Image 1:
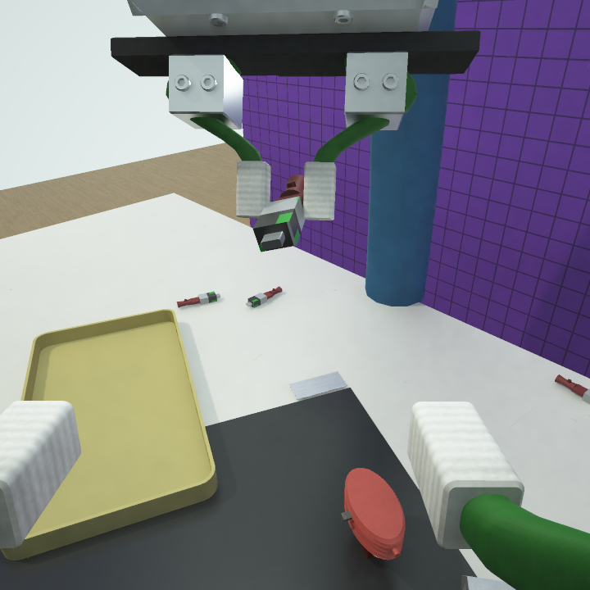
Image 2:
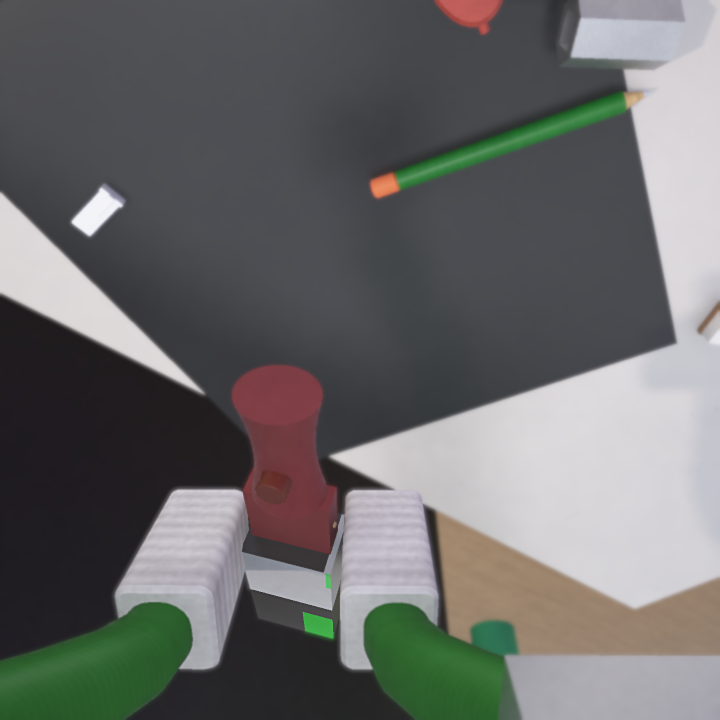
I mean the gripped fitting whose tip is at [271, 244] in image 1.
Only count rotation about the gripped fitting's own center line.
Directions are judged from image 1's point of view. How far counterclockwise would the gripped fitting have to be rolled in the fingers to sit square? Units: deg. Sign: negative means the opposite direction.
-14.0
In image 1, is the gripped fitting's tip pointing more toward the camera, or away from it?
toward
